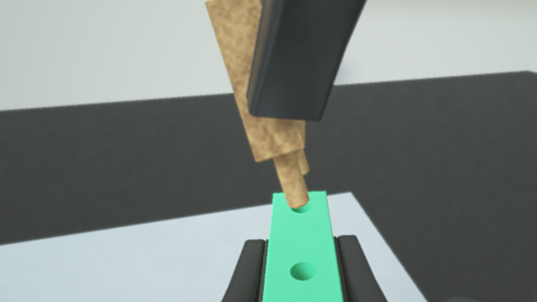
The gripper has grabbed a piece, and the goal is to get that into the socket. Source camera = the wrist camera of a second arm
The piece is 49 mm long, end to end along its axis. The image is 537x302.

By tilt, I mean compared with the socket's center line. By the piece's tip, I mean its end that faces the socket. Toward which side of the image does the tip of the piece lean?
Right
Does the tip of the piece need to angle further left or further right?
Further left
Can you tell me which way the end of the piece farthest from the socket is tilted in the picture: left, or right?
Left
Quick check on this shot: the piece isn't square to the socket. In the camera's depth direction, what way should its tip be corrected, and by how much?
Away from the camera, 13°
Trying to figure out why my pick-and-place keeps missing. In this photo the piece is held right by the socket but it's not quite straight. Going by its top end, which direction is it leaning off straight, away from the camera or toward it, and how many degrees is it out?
Away from the camera, 13°
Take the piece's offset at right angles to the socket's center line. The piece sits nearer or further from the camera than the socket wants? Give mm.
Further, 2.2 mm.
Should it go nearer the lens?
Yes
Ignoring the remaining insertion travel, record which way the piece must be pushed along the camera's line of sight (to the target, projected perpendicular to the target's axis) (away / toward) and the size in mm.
Toward, 2.2 mm
